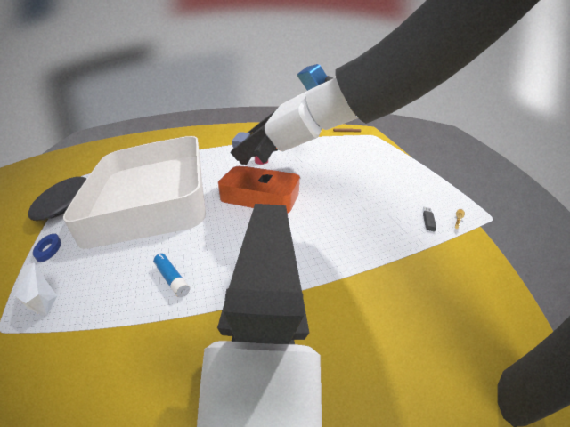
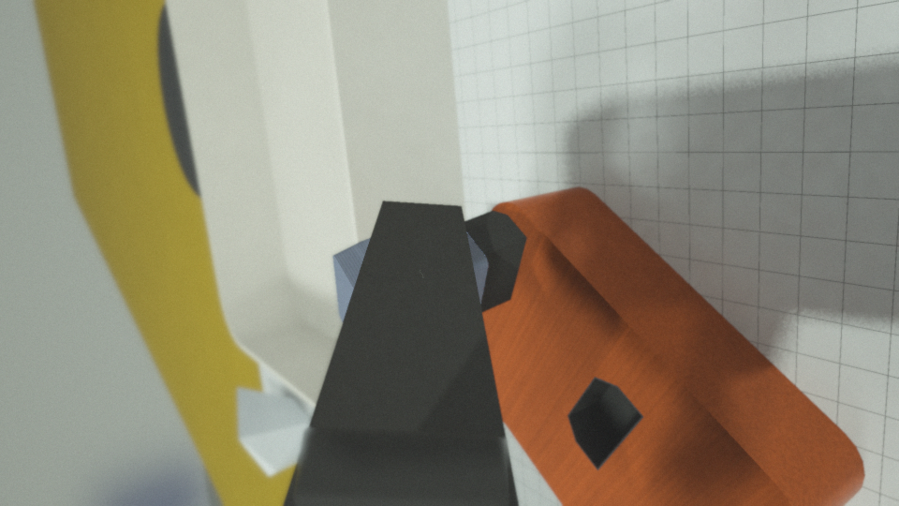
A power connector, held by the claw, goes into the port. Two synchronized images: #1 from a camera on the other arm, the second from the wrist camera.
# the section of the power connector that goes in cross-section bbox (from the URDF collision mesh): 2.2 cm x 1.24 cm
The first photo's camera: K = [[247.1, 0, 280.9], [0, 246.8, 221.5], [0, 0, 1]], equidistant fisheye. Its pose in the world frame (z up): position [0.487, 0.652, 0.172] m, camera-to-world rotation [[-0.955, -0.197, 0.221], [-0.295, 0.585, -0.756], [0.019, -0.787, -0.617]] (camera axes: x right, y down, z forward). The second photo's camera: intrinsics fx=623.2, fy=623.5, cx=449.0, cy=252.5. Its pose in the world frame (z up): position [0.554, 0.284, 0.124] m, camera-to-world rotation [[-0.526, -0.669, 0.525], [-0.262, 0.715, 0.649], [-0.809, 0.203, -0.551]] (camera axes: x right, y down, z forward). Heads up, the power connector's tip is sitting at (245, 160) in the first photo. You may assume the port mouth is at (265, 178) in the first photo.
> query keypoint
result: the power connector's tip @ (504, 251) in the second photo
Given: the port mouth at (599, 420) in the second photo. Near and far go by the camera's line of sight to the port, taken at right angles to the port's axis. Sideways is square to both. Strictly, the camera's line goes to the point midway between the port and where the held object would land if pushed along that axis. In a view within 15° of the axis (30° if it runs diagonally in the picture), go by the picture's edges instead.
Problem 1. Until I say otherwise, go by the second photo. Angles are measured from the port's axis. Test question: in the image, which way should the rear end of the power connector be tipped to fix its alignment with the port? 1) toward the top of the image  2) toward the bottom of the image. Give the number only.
1
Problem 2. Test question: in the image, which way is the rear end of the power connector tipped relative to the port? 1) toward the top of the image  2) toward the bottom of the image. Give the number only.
2
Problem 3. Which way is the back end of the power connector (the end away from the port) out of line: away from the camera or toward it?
Away from the camera
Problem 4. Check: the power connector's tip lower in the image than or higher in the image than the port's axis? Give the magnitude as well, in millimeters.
43.0 mm higher
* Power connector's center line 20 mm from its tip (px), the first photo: (243, 148)
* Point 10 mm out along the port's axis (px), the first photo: (265, 171)
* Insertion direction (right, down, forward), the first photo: [-0.02, 0.79, 0.62]
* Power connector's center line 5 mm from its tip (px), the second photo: (485, 258)
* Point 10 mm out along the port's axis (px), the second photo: (568, 436)
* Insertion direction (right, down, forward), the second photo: [0.81, -0.20, 0.55]
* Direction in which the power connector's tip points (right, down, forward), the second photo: [0.86, -0.35, 0.37]
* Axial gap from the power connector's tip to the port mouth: 10.9 mm
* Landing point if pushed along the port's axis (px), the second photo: (539, 241)
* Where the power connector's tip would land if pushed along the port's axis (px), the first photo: (246, 167)
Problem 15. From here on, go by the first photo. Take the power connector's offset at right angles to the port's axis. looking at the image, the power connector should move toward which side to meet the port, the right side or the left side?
the right side
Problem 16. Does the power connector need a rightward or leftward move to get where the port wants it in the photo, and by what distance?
Rightward, 24.5 mm
